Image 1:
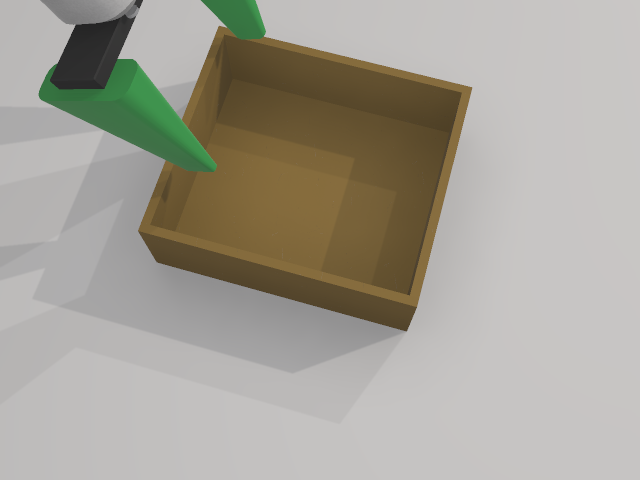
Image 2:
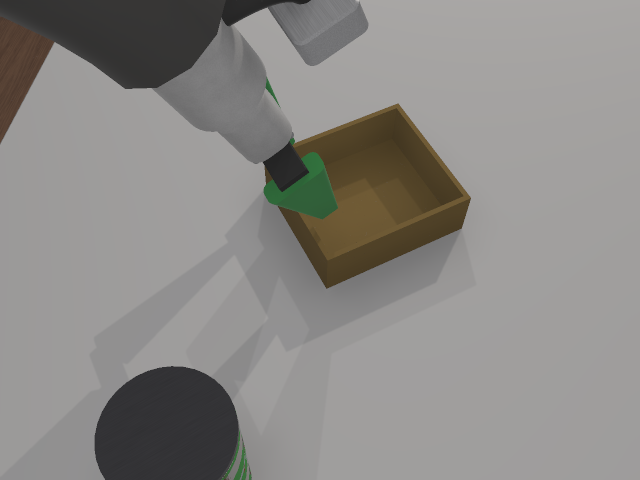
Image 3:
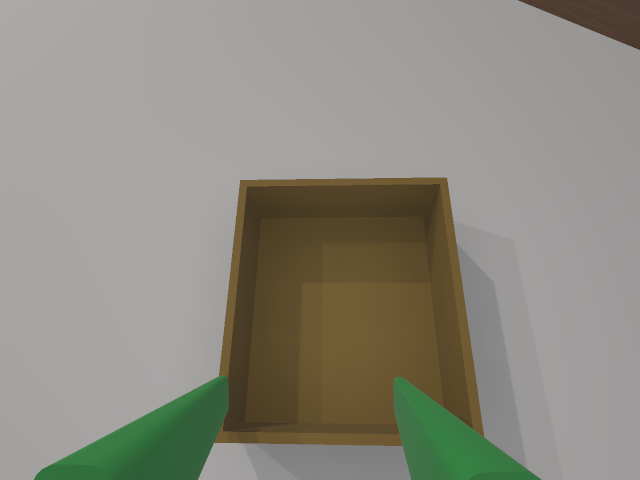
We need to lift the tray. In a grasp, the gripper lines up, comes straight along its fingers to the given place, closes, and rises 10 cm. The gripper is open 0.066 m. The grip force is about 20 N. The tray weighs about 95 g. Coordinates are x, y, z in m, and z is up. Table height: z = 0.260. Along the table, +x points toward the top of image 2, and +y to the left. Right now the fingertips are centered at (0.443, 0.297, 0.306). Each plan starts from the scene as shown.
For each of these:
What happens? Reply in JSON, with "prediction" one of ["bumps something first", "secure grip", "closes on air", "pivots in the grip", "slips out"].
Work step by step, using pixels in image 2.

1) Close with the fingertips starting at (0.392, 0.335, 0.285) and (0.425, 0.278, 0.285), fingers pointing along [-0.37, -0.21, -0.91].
Open fingertips: (254, 250) and (332, 214)
Their height above the table: 0.025 m
Way in: clear.
The fingers overlap it by 0.021 m from their tips.
Width at the pads: 0.004 m
Once gripped, the pads press on it head-on.
Weight: about 95 g
Center of mass: (363, 196)
The pads can hold that.
Answer: {"prediction": "secure grip"}

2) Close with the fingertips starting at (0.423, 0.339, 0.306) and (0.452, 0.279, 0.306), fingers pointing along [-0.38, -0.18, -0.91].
Open fingertips: (250, 198) and (330, 168)
Their height above the table: 0.046 m
Way in: clear.
Between the pads: nothing. They close 0.003 m short of it.
Answer: {"prediction": "closes on air"}

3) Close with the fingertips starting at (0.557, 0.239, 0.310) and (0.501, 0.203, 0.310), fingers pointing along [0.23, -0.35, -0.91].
Open fingertips: (378, 66) and (427, 116)
Their height above the table: 0.050 m
Way in: clear.
Between the pads: nothing. They close 0.015 m to the side of it.
Answer: {"prediction": "closes on air"}
